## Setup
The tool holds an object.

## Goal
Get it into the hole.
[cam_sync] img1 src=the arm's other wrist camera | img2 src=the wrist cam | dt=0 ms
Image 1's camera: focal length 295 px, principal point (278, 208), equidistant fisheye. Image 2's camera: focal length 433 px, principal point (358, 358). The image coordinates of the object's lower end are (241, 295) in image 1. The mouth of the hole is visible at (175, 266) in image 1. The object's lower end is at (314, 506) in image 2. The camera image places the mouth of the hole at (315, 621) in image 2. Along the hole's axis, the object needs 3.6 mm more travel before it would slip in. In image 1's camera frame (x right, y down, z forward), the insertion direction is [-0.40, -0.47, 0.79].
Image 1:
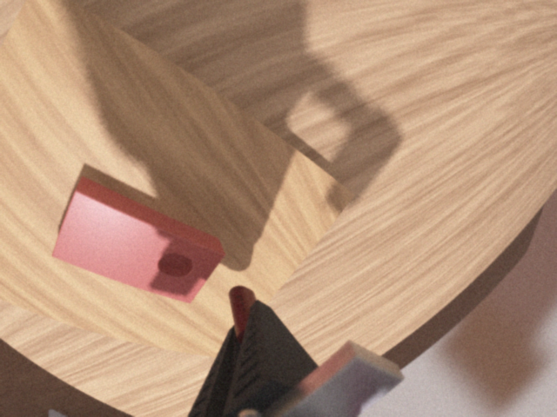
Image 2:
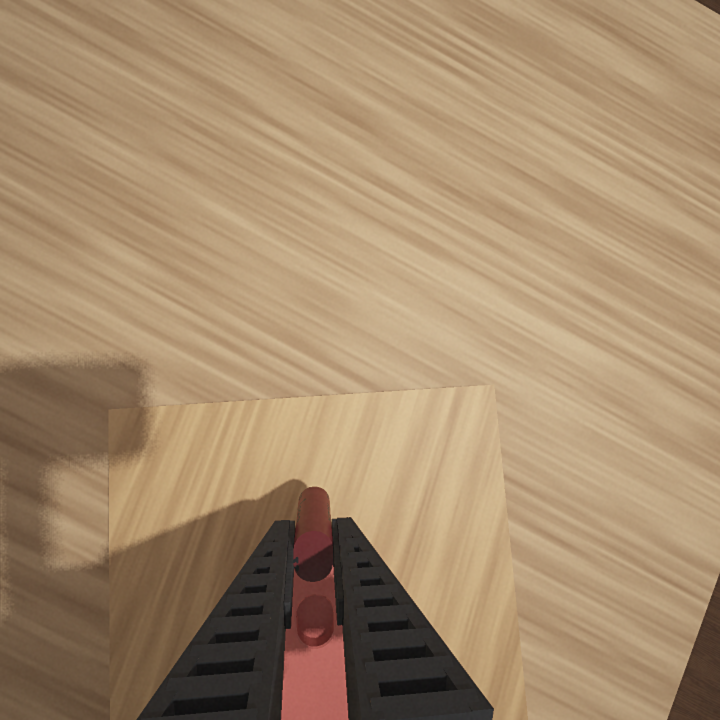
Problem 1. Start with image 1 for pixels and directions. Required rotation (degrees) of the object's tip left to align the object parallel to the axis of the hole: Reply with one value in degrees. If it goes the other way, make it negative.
7.7
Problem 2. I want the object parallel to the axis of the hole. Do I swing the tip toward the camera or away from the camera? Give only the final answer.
Toward
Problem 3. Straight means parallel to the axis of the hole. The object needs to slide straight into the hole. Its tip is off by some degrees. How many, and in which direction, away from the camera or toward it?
9.1 degrees, away from the camera.
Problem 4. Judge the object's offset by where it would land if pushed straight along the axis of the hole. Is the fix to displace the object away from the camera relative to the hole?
No
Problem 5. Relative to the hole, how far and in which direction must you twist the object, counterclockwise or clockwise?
Twist it 2.8° counterclockwise.
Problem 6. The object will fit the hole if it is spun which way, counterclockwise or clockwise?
counterclockwise
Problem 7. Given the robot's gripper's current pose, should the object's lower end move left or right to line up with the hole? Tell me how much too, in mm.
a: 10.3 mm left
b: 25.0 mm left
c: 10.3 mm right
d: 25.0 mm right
b
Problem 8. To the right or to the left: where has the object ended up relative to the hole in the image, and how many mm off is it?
To the right, 25.0 mm
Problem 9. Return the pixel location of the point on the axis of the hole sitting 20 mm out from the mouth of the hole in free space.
(182, 298)
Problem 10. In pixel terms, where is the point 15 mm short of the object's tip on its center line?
(246, 315)
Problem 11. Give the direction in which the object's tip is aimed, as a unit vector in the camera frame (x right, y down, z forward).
[-0.25, -0.37, 0.89]
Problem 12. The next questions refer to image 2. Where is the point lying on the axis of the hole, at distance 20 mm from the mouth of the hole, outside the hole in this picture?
(315, 655)
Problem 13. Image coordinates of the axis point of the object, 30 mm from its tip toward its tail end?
(313, 556)
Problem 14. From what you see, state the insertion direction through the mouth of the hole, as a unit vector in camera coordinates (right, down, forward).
[-0.10, 0.11, 0.99]
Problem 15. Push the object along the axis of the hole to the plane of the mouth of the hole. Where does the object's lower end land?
(314, 504)
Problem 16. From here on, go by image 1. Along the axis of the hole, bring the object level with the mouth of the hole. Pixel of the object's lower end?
(239, 290)
